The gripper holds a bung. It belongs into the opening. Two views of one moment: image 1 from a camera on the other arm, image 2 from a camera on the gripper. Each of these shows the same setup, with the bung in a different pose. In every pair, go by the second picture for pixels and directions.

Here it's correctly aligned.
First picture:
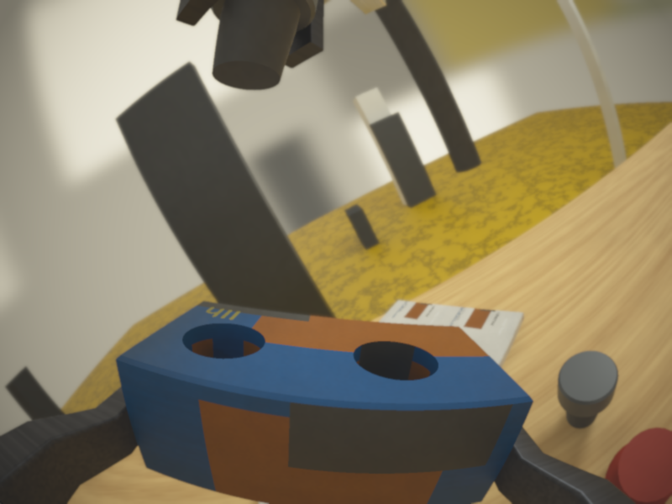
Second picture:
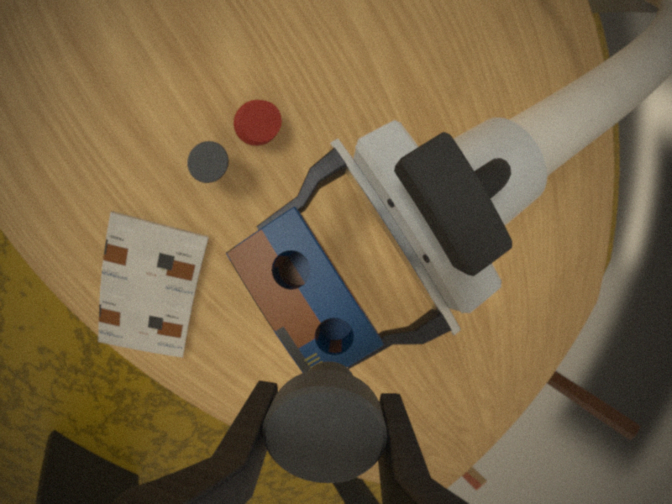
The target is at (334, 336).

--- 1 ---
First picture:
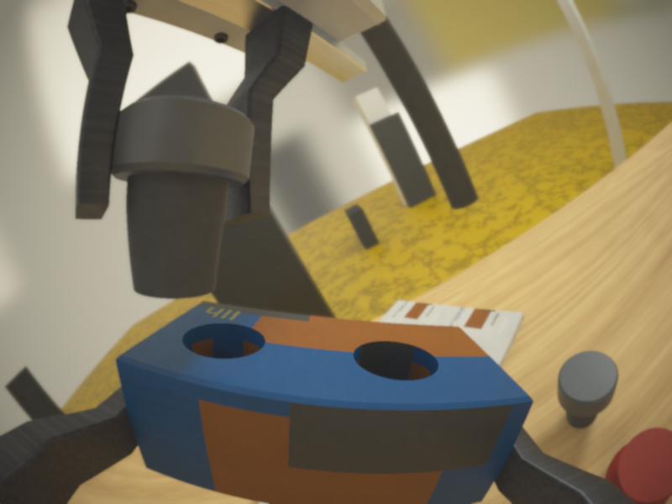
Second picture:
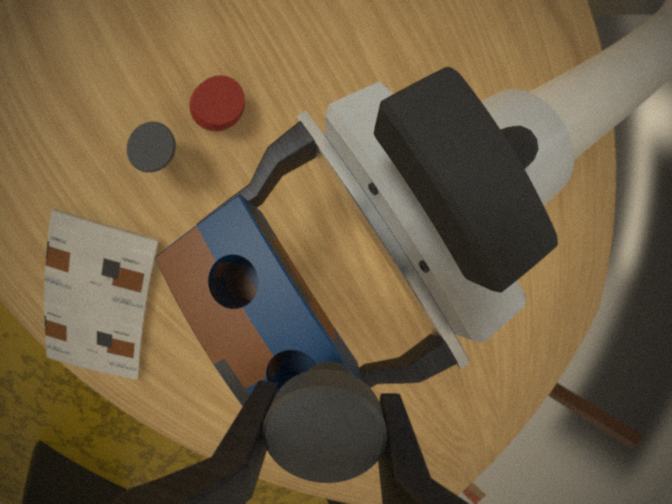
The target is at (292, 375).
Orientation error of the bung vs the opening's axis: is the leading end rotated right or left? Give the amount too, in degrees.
0°

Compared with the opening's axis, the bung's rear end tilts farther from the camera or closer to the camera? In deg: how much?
farther, 2°

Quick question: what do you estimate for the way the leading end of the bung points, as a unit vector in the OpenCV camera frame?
[0.02, 0.03, 1.00]

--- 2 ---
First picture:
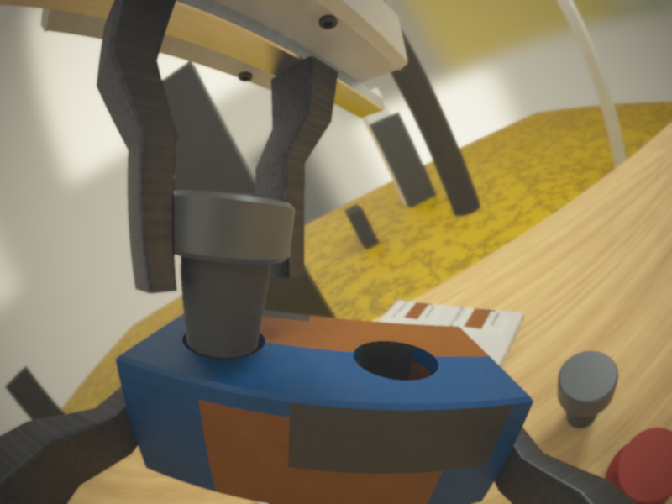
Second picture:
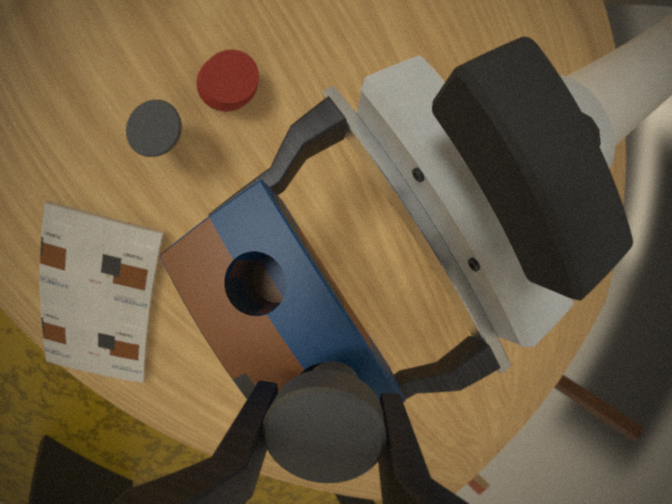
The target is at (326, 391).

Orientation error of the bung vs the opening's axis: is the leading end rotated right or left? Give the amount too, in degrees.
right, 3°

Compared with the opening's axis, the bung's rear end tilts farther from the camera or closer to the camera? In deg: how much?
0°

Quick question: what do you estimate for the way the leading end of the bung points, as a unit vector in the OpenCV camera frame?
[0.07, 0.02, 1.00]

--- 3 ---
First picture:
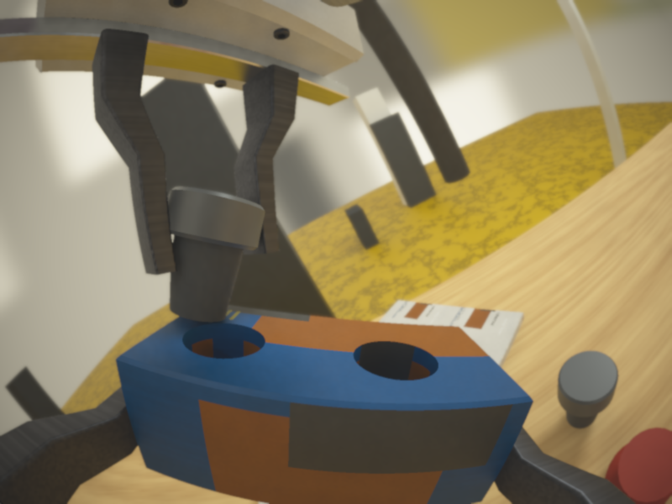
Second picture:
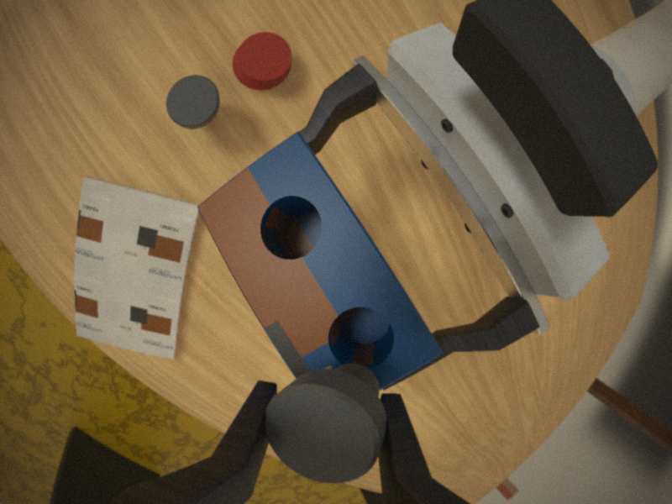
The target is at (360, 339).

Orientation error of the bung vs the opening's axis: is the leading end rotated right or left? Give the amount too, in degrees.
right, 10°

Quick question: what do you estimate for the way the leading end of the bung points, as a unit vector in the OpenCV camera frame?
[0.30, 0.04, 0.95]
